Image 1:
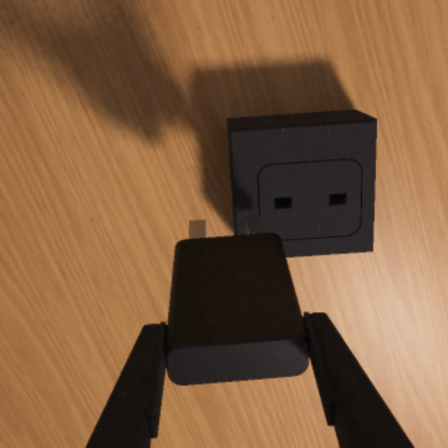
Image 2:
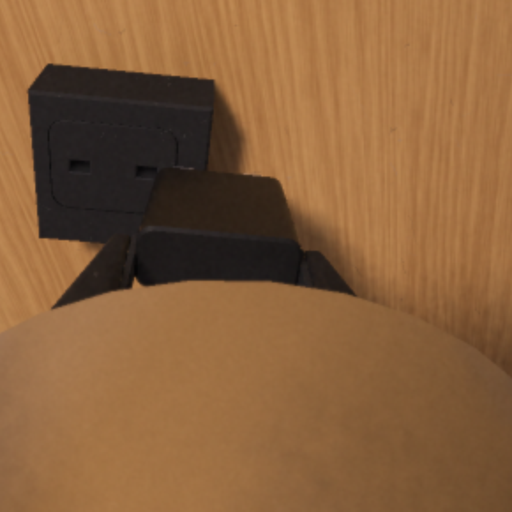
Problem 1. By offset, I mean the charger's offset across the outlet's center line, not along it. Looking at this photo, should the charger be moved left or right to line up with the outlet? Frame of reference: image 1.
It should be moved right.

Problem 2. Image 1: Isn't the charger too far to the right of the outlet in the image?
No

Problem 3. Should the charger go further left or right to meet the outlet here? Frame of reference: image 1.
right

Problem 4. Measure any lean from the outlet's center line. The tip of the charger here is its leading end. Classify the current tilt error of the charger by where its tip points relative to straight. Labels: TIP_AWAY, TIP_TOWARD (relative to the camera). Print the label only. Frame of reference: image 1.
TIP_TOWARD
